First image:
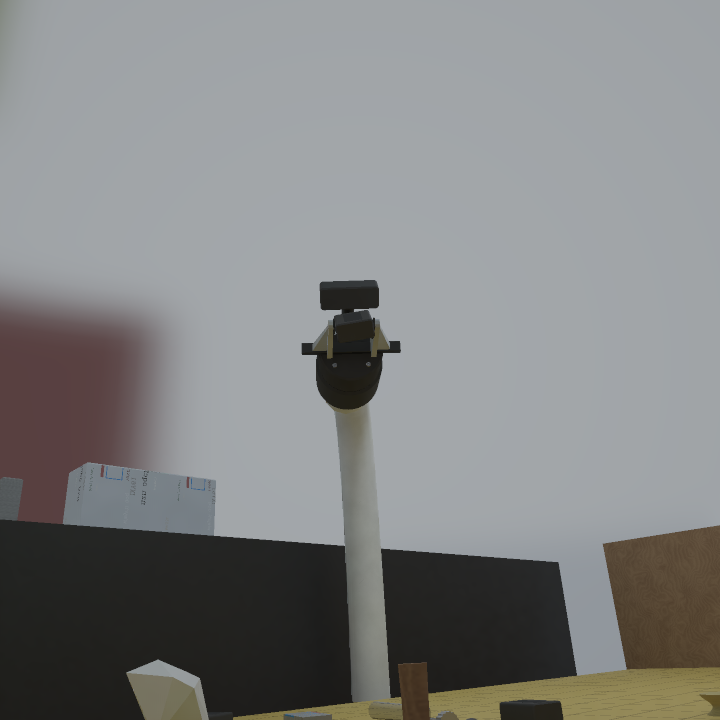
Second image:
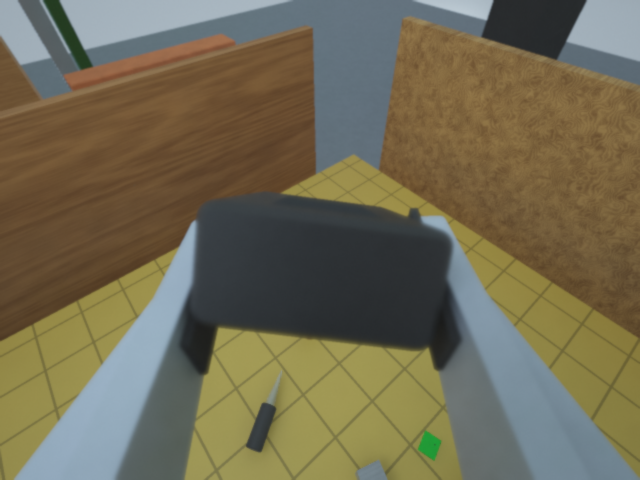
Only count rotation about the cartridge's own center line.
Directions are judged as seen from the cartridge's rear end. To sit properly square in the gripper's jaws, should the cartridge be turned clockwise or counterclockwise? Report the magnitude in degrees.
counterclockwise, 9 degrees

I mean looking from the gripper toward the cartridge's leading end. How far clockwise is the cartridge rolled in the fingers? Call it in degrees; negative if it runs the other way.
9
